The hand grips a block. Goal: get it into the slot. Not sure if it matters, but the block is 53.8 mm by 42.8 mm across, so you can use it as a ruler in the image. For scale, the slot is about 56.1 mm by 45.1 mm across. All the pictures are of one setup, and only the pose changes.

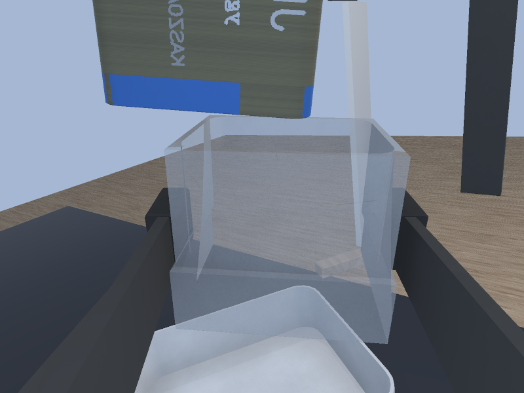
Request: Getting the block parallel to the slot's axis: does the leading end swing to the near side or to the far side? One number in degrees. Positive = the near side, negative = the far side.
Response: 2.7
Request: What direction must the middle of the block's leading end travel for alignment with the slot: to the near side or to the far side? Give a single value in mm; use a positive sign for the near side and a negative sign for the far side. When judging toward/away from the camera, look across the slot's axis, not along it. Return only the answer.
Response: 3
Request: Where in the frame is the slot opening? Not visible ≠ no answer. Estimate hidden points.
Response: (287, 131)

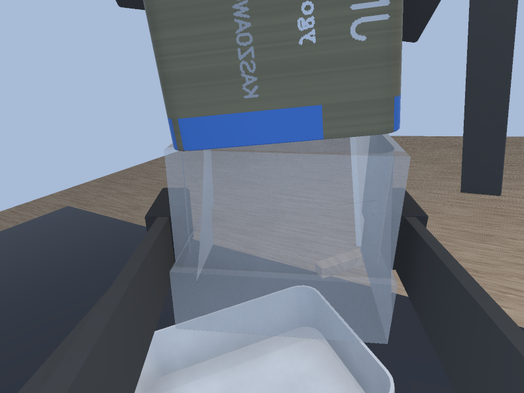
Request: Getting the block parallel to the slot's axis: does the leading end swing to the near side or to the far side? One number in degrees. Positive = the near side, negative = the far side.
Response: -0.2
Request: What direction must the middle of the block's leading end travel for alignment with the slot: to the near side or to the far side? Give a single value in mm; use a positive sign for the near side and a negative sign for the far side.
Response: -8
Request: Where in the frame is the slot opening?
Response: (287, 131)

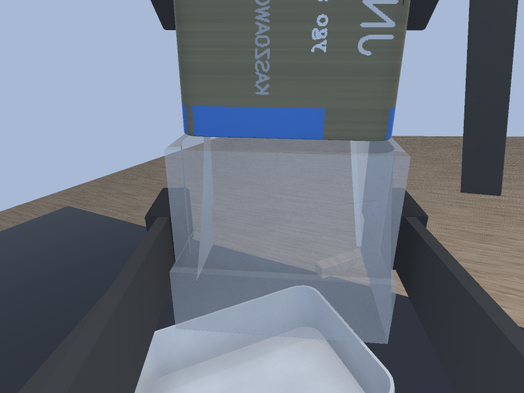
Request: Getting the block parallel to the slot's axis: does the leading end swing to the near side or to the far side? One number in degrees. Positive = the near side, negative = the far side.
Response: 0.0
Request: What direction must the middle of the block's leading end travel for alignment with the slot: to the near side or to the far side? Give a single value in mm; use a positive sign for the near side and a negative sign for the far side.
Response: 0
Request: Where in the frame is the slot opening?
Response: (287, 131)

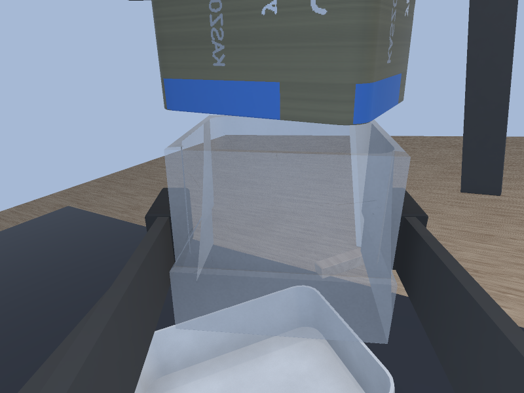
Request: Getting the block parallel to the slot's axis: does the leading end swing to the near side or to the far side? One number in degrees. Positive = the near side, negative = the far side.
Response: -0.1
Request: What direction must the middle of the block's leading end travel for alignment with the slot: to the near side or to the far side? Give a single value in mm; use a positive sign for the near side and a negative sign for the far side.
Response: -10
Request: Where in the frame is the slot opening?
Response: (287, 131)

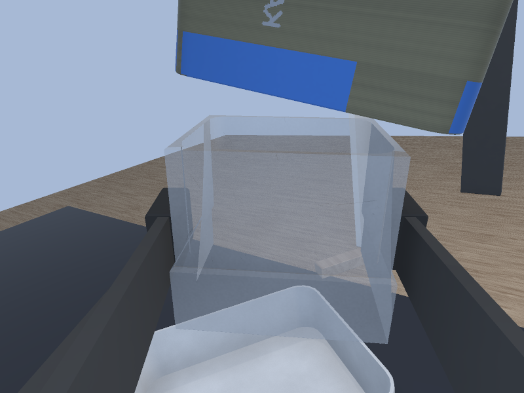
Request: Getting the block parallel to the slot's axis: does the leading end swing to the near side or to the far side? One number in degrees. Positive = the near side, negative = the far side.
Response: 0.8
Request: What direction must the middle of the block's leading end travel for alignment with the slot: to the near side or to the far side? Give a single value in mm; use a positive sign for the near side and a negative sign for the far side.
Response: -27
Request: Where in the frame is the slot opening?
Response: (287, 131)

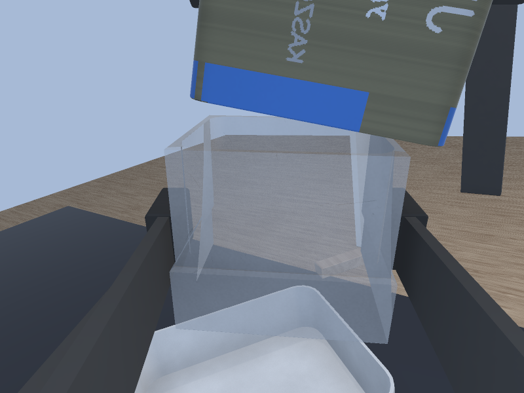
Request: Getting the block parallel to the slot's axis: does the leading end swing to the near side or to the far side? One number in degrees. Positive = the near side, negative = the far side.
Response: -3.9
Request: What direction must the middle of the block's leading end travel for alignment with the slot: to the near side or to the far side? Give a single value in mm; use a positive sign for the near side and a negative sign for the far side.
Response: -16
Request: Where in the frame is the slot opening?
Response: (287, 131)

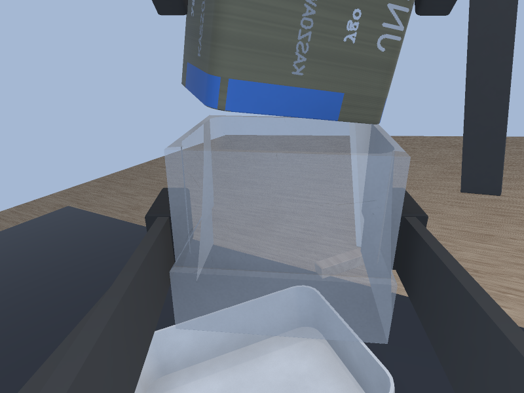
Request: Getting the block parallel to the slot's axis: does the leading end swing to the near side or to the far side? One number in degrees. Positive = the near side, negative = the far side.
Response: 0.0
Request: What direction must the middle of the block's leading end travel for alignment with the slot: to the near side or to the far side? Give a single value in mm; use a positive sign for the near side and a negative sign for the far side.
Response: 7
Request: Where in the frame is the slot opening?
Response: (287, 131)

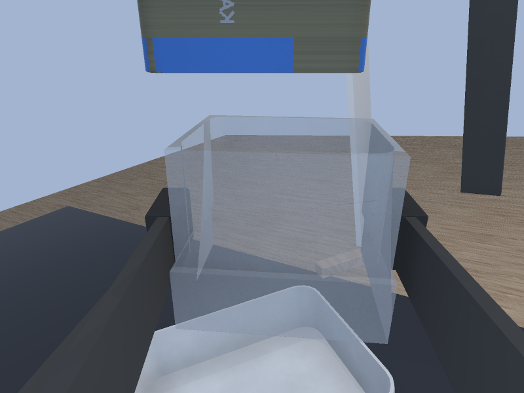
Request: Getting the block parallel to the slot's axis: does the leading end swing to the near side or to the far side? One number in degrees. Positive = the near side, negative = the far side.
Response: 0.4
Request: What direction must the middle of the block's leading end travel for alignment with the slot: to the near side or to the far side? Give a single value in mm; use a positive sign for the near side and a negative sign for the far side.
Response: 1
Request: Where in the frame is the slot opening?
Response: (287, 131)
